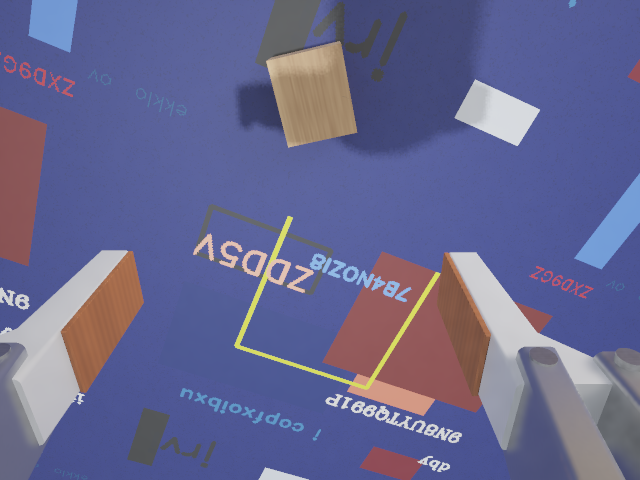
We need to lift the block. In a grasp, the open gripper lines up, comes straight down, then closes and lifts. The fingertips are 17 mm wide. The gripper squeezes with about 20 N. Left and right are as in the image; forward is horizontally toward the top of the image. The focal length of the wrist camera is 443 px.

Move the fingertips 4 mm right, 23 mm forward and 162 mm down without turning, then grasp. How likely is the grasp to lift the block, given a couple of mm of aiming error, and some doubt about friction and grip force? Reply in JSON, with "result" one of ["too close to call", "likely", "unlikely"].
{"result": "likely"}
